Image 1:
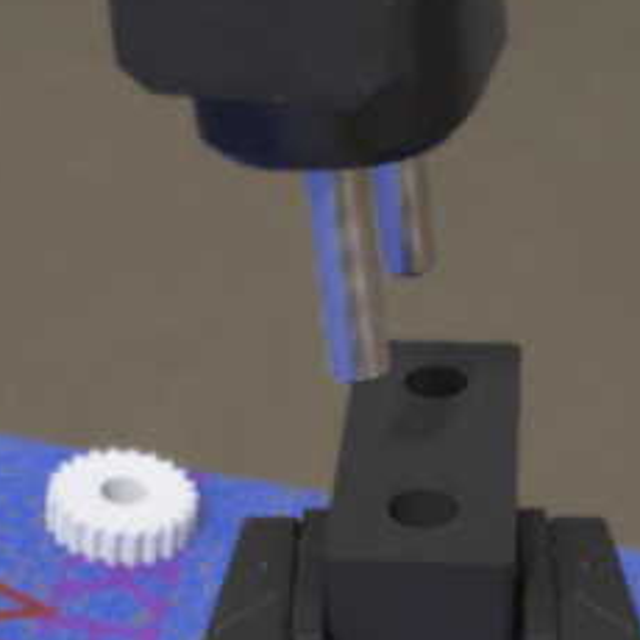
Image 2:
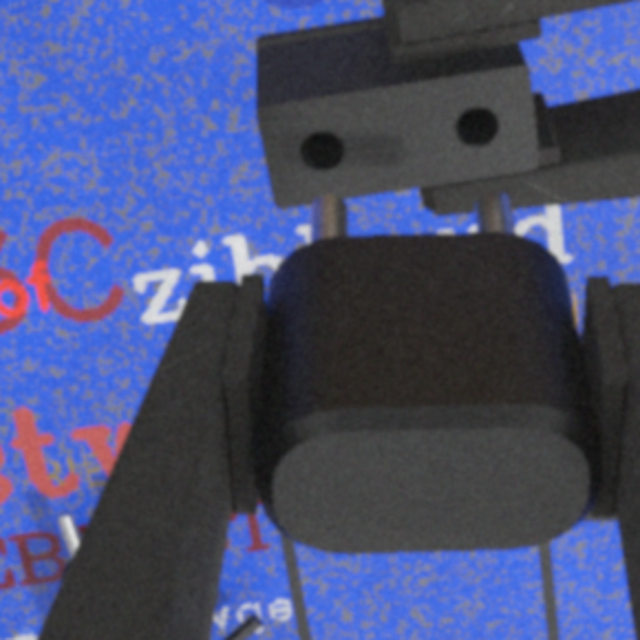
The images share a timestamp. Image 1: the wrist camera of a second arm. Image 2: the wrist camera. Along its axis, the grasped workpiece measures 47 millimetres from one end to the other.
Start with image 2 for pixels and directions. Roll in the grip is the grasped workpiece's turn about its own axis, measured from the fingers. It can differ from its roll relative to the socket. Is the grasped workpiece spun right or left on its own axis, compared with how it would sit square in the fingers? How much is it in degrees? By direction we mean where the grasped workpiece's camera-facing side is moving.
0 degrees
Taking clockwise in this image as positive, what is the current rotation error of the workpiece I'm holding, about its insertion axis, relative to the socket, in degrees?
+7°
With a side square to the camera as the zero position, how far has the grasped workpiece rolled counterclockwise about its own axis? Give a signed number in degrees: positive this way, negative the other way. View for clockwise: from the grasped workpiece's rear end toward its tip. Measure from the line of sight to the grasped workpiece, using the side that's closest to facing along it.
-3
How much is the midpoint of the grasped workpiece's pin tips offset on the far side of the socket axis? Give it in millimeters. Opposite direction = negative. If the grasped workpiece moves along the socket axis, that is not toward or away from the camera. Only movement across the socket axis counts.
3
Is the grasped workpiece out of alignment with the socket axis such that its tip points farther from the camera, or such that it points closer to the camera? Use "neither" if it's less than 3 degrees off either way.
Closer
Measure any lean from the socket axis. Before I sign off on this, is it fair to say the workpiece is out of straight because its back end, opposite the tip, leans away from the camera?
Yes
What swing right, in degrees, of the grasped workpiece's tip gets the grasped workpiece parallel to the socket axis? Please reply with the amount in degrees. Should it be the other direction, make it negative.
-4
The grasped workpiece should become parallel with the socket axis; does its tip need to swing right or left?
Left
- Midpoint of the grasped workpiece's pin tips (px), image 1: (387,318)
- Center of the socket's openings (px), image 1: (430,441)
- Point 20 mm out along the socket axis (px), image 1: (429,209)
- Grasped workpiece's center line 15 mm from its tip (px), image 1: (365,128)
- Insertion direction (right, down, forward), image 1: [0.00, 0.83, 0.56]
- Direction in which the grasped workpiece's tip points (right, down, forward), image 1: [0.09, 0.86, 0.51]
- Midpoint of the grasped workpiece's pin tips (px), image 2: (411,205)
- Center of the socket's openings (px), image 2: (399,139)
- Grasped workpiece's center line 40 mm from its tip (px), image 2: (427,444)
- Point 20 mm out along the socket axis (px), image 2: (414,220)
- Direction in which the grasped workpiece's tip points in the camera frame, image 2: [-0.04, -0.63, 0.77]
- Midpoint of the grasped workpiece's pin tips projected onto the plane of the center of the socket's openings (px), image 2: (403,162)
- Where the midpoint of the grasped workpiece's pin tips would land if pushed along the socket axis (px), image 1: (389,440)
